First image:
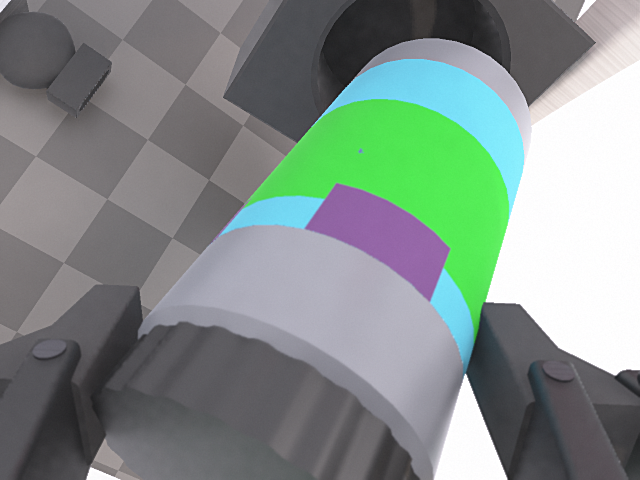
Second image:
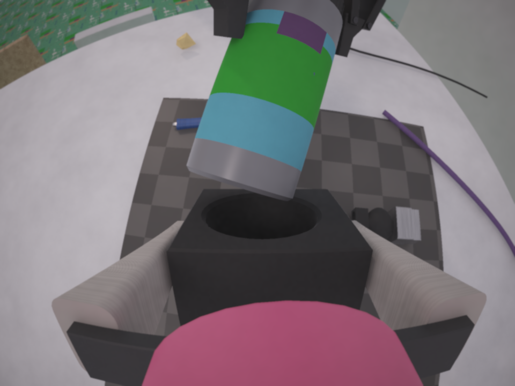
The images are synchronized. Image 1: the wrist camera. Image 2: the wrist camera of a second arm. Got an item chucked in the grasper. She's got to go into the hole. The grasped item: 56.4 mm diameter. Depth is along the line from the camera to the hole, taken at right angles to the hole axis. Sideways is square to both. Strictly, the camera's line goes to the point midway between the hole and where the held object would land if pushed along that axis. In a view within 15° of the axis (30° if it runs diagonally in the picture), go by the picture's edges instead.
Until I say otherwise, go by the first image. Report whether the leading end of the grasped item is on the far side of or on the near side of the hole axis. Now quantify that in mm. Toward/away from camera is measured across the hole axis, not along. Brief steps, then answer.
The first image: leading end at (434, 128), hole at (409, 79)
The second image: leading end at (238, 185), hole at (261, 211)
Let g be the gap along the axis, d the offset away from the first image's camera, and s the offset to the right in the first image
s ≈ 3.2 mm
In the first image it looks 16.2 mm out along the axis: 0.42 g + 0.91 d - 0.02 s = 16.2
In the second image it looks 13.2 mm out along the axis: 0.93 g + 0.2 d - 0.31 s = 13.2
Solving: g = 12.7 mm, d = 12.0 mm
Answer: far side, 12.0 mm
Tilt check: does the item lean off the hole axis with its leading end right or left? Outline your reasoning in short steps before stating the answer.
Leading end at (434, 128)
50 mm back along its center line: (379, 229)
If it were straight, that would be at (465, 234)
The difference has a component of 82.0 px left
At about 4.27 px/mm, that's 82.0 / 4.27 = 19.2 mm
Its rear end leans asin(19.2 / 50) = 23° that way, so its leading end points right
Answer: right
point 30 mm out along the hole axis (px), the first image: (421, 126)
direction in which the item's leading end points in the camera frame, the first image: [0.41, -0.63, 0.66]
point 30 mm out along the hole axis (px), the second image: (261, 153)
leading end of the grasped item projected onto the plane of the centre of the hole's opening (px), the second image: (238, 208)
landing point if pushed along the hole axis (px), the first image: (428, 109)
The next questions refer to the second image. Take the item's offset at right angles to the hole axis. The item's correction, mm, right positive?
11.6 mm
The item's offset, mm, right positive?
-11.6 mm
